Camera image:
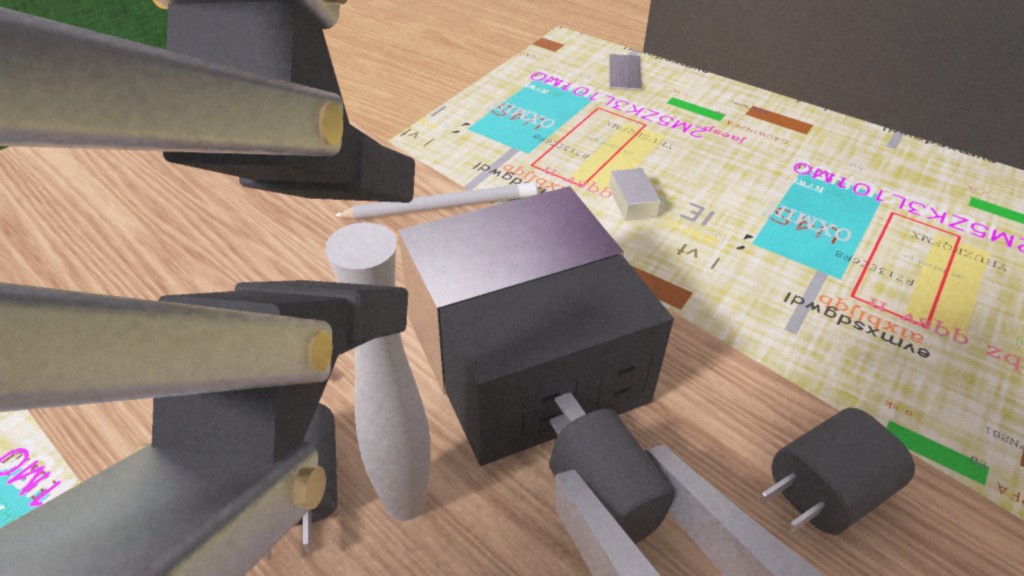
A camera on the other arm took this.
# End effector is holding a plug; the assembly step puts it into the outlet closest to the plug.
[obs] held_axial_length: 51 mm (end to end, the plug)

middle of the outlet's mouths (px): (549, 408)
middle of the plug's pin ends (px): (559, 406)
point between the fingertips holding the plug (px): (608, 473)
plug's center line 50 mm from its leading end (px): (637, 521)
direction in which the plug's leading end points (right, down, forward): [-0.46, -0.64, 0.62]
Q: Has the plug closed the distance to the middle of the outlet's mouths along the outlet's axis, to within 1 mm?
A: yes
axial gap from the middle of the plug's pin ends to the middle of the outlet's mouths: 0.4 mm
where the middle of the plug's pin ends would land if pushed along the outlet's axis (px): (559, 405)
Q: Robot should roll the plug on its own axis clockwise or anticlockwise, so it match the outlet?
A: anticlockwise
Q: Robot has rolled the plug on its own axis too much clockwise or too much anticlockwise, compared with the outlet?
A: clockwise
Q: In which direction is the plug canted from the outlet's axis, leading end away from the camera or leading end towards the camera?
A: towards
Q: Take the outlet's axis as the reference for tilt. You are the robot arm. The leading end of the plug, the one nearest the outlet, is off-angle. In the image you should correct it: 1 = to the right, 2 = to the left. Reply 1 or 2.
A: 1
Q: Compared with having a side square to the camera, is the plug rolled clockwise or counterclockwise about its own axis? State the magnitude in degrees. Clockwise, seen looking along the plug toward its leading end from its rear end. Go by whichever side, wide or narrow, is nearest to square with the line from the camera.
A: clockwise, 28.7°
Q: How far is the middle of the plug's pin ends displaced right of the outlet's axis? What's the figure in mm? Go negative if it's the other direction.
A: 3.4
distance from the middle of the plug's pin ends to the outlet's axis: 4.0 mm
